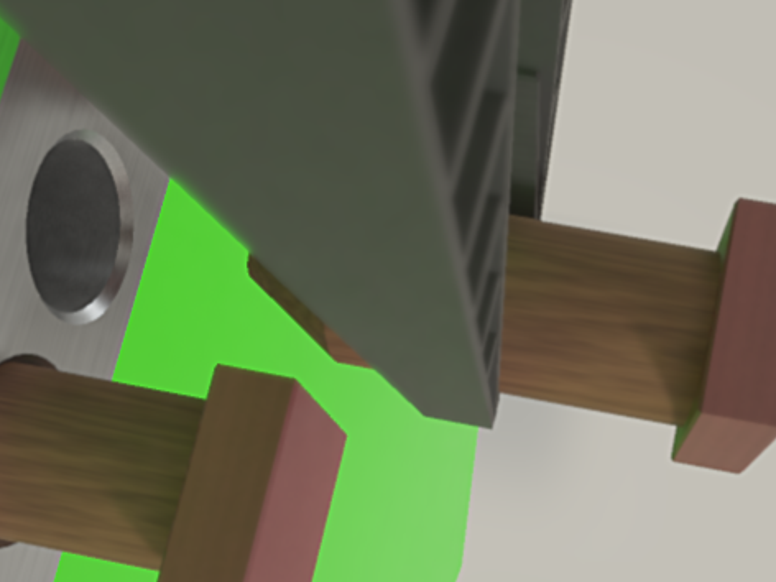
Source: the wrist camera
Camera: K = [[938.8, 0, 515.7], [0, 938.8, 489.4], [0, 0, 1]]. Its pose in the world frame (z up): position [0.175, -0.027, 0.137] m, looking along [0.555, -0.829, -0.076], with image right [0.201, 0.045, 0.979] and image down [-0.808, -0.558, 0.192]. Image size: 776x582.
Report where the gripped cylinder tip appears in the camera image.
(254, 260)
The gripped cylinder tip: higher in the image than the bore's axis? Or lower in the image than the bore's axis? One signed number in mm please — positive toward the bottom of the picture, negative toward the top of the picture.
0.0
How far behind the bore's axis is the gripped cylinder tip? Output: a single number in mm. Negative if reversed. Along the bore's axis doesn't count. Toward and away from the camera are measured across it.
0.0
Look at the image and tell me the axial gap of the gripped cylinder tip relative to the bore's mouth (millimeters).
26.9
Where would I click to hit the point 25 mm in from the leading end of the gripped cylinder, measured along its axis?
(415, 289)
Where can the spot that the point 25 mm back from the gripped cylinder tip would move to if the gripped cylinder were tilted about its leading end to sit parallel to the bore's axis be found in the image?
(415, 289)
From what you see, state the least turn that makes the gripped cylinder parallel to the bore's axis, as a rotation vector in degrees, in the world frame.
[0, 0, 0]
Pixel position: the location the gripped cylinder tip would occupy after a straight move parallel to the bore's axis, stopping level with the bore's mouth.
(84, 229)
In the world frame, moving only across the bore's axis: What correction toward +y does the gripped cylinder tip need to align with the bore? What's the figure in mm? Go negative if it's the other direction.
0.0
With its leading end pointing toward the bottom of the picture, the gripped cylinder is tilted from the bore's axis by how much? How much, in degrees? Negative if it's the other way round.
0
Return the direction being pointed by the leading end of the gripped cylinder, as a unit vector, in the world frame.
[0.00, 0.00, -1.00]
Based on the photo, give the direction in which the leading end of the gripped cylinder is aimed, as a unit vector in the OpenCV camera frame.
[-0.98, -0.19, 0.07]
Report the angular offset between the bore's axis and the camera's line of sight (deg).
59
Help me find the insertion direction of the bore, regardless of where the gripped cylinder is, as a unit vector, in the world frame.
[0.00, 0.00, -1.00]
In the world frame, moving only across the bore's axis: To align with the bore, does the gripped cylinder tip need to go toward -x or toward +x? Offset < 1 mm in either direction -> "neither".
neither
